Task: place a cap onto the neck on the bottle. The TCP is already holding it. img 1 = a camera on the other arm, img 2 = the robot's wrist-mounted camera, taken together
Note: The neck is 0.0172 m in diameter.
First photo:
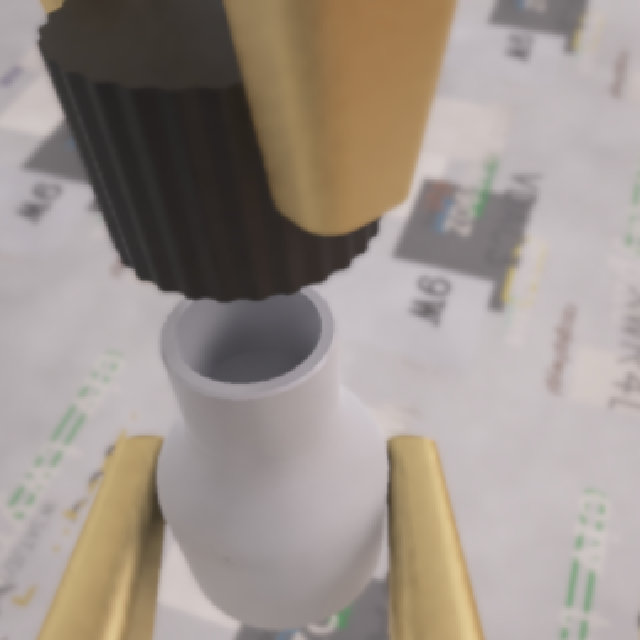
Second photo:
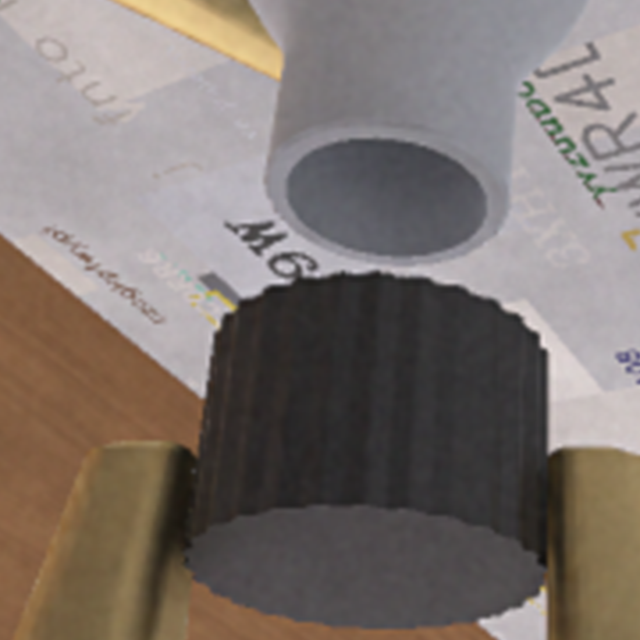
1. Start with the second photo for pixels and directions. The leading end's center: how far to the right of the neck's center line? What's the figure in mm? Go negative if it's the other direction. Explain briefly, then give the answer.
Leading end at [382, 361], neck at [386, 201]
Gap along the axis ≈ 11.4 mm
Pushed straight on, it lands at [397, 220]
Its miss has a component of 12.8 px to the right
Scale that way ≈ 14.31 px/mm
Offset = 12.8 / 14.31 = 0.9 mm
Answer: 0.9
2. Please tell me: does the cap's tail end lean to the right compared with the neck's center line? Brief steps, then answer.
Leading end at [382, 361]
10 mm back along its center line: [372, 498]
If it were straight, that would be at [367, 498]
The difference has a component of 5.0 px to the right
At about 15.79 px/mm, that's 5.0 / 15.79 = 0.3 mm
Its tail end leans asin(0.3 / 10) = 2° that way, so its leading end points to the left
Answer: Yes
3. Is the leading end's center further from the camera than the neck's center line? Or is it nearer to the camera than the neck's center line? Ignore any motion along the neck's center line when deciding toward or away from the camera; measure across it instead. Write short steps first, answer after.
The second photo: leading end at [382, 361], neck at [386, 201]
The first photo: leading end at [249, 214], neck at [248, 328]
Let g be the gap along the axis, d the offset away from the second photo's camera, and s the offset to the right in the second photo
s ≈ 0.9 mm
In the second photo it looks 10.6 mm out along the axis: 0.82 g + 0.57 d = 10.6
In the first photo it looks 1.7 mm across the axis (right is positive): 0.95 d - 0.32 s = 1.7
Solving: g = 11.5 mm, d = 2.1 mm
Answer: Further
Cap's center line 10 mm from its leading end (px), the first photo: [227, 92]
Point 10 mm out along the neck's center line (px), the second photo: [372, 325]
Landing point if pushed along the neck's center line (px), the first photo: [264, 314]
